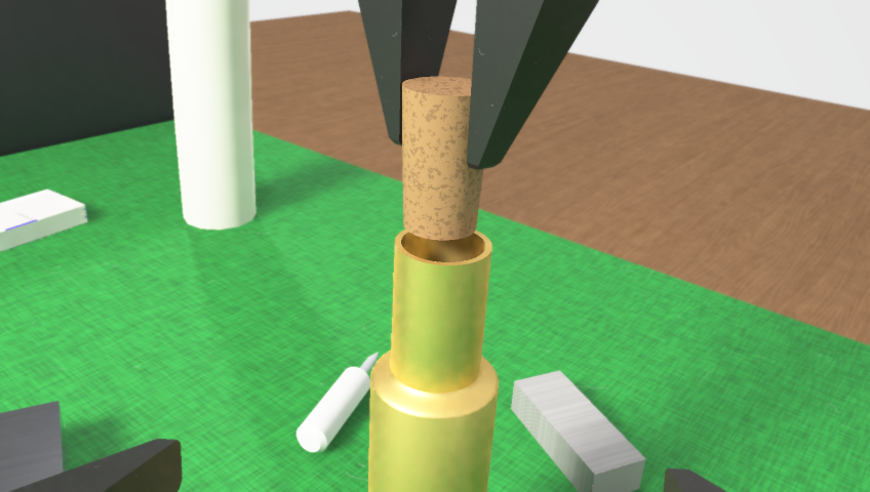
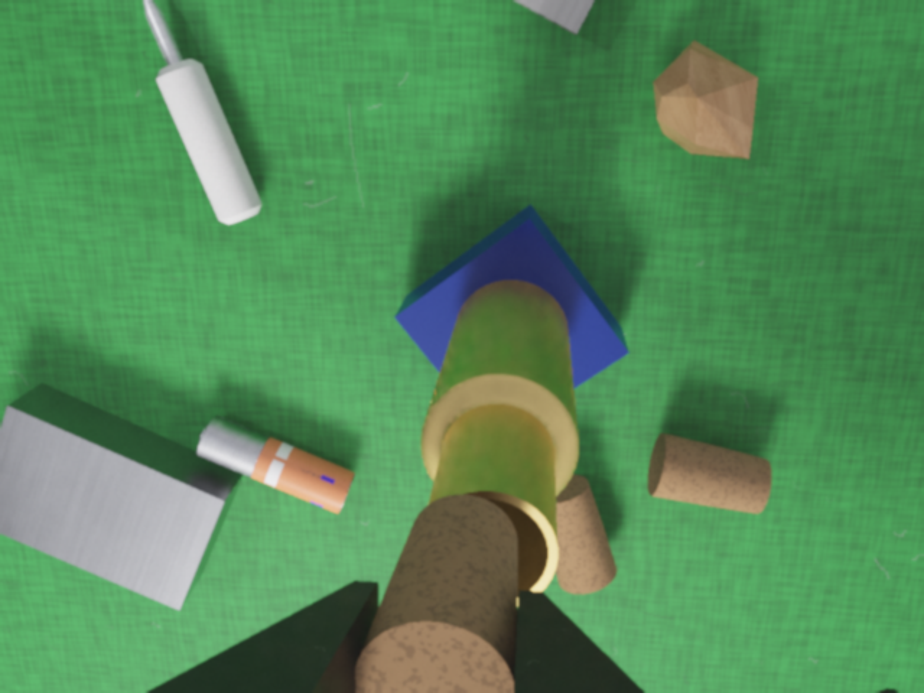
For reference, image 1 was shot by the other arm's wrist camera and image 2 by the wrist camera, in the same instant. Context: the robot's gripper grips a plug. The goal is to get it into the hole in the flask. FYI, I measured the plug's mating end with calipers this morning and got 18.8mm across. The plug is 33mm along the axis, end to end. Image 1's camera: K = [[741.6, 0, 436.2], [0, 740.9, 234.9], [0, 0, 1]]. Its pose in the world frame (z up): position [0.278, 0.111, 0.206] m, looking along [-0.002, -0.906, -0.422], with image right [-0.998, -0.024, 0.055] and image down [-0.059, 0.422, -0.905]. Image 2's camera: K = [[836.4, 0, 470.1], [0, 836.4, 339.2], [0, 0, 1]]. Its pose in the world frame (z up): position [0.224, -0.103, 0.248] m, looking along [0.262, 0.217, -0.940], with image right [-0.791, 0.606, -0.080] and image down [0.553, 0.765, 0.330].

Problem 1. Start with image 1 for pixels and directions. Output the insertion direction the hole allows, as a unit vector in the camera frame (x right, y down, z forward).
[-0.05, 0.90, 0.42]
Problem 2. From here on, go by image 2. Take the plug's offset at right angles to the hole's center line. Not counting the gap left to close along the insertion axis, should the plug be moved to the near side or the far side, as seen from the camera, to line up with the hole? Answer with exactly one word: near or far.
far
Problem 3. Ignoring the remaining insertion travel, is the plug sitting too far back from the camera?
No.
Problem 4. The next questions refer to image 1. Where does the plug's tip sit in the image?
x=439, y=225
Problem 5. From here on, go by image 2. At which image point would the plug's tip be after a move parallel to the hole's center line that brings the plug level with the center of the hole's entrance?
x=465, y=534
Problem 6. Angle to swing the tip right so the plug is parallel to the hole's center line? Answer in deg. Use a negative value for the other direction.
-1
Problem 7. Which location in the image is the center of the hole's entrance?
x=487, y=552
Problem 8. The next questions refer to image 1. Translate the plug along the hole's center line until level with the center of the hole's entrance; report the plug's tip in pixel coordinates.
x=439, y=234
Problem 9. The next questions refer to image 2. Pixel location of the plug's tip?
x=463, y=542
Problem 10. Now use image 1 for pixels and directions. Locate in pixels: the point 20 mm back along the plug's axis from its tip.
x=444, y=144
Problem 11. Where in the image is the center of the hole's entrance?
x=443, y=243
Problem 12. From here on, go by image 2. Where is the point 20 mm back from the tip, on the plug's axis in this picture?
x=447, y=621
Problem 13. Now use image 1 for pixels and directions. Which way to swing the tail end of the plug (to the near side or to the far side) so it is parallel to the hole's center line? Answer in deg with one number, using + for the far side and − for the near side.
-2
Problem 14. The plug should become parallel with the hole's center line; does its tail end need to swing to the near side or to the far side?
near side
